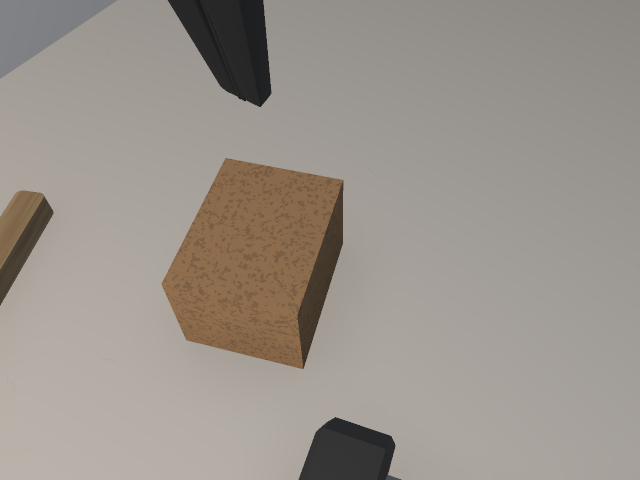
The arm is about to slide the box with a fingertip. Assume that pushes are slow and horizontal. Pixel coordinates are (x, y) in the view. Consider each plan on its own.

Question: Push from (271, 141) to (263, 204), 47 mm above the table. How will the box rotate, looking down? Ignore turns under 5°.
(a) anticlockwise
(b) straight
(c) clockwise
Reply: b

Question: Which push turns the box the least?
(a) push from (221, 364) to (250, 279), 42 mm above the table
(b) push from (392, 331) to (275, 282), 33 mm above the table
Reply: (a)

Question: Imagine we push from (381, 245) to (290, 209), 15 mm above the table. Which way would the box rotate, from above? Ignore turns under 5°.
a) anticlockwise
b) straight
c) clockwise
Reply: a

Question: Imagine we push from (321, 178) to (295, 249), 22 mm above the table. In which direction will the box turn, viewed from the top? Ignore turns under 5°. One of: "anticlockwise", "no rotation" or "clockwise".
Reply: clockwise

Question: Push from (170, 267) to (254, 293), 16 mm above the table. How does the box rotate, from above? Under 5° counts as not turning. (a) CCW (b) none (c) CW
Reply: a

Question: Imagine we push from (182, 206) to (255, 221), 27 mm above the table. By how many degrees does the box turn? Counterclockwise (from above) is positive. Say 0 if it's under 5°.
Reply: -21

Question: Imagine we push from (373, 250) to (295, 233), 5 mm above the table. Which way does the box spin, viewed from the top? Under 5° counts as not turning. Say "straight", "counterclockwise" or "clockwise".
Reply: counterclockwise

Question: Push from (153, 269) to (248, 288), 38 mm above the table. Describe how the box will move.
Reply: It slides, and turns counterclockwise by about 35° (seen from above).

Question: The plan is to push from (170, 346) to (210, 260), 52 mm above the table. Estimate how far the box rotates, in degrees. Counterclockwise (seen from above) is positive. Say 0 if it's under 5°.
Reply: -15

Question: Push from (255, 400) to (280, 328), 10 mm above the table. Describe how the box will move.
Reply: It slides, and turns counterclockwise by about 5° (seen from above).

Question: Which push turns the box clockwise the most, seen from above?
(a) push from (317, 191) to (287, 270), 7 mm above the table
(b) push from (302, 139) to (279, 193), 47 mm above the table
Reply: (a)
